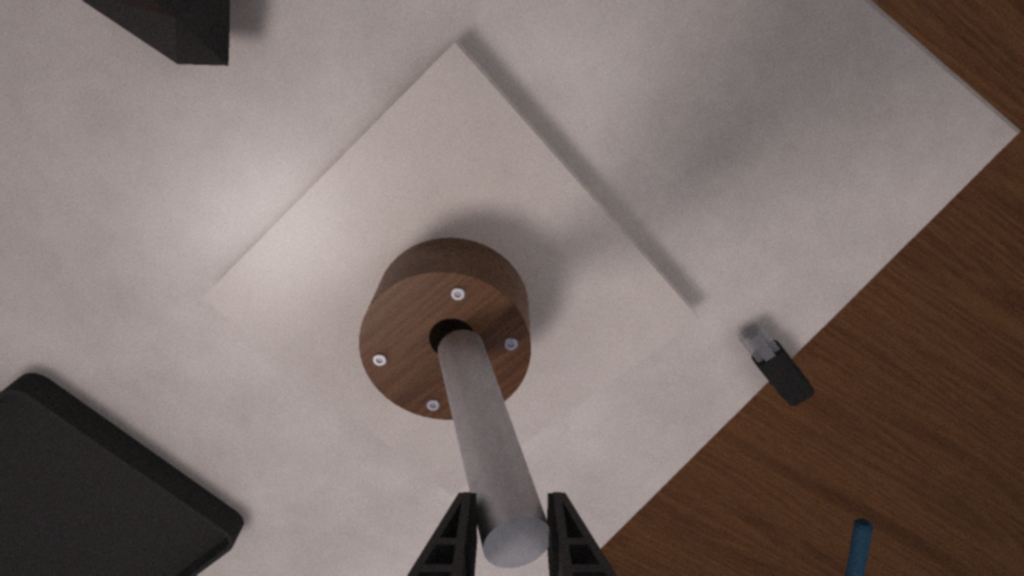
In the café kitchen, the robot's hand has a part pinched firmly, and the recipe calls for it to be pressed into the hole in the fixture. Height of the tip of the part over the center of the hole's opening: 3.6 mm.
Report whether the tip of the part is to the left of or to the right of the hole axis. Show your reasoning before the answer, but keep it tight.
Tip at [461, 349], hole at [452, 338]
Gap along the axis ≈ 3.6 mm
Pushed straight in, it lands at [461, 345]
Its miss has a component of 10.2 px right
Scale that way ≈ 2.58 px/mm
Offset = 10.2 / 2.58 = 4.0 mm
Answer: Right
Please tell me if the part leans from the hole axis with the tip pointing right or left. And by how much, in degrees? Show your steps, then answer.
Tip at [461, 349]
50 mm back along its center line: [485, 433]
If it were straight, that would be at [449, 434]
The difference has a component of 36.1 px right
At about 3.19 px/mm, that's 36.1 / 3.19 = 11.3 mm
Its back end leans asin(11.3 / 50) = 13° that way, so its tip points left
Answer: Left, 13 deg
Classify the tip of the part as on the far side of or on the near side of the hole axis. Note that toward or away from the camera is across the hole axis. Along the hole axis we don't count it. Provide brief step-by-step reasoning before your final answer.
Tip at [461, 349], hole at [452, 338]
Gap along the axis ≈ 3.6 mm
Pushed straight in, it lands at [461, 345]
Its miss has a component of 4.8 px to the far side
Scale that way ≈ 2.21 px/mm
Offset = 4.8 / 2.21 = 2.2 mm
Answer: Far side
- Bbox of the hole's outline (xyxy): [429, 318, 475, 358]
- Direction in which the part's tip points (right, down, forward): [-0.23, -0.44, 0.87]
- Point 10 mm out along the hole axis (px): [450, 352]
